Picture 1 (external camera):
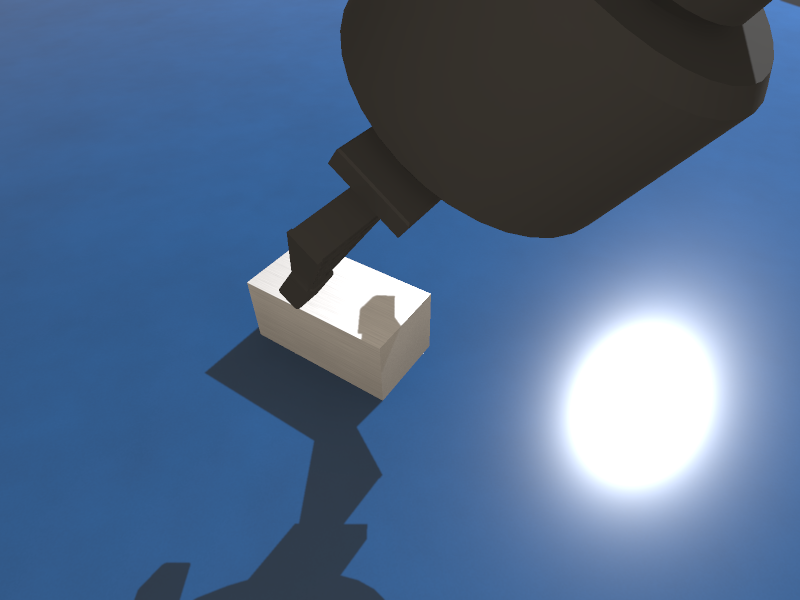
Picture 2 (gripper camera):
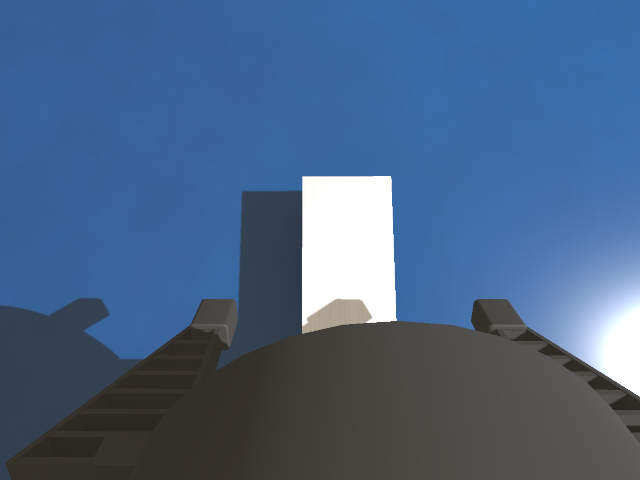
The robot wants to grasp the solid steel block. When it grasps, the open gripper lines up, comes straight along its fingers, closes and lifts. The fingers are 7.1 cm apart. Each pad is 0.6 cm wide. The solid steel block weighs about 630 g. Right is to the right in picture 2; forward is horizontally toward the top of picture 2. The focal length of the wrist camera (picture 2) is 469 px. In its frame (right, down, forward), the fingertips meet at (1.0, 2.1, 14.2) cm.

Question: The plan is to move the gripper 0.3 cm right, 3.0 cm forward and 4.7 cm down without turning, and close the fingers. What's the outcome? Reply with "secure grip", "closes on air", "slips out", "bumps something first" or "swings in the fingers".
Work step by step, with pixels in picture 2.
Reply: Open fingertips: (267, 243) and (438, 243)
Their height above the table: 2.5 cm
Way in: clear.
The fingers overlap it by 1.0 cm from their tips.
Width at the pads: 3.6 cm
Once gripped, the pads press on it head-on.
Weight: about 630 g
Center of mass: (346, 265)
The pads can hold that.
Answer: secure grip

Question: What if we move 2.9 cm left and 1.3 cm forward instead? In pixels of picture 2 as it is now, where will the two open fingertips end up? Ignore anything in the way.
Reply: (146, 267) and (375, 267)

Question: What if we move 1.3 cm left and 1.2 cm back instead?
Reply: (193, 350) and (432, 351)

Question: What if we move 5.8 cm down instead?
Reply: (260, 318) and (427, 318)

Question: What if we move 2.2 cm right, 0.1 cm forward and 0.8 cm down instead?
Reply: (310, 308) and (532, 308)

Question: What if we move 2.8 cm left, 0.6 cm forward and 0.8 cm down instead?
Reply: (156, 292) and (377, 292)

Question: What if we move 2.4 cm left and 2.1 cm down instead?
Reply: (178, 314) and (382, 314)

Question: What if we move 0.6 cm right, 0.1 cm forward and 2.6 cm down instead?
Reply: (267, 311) and (465, 312)
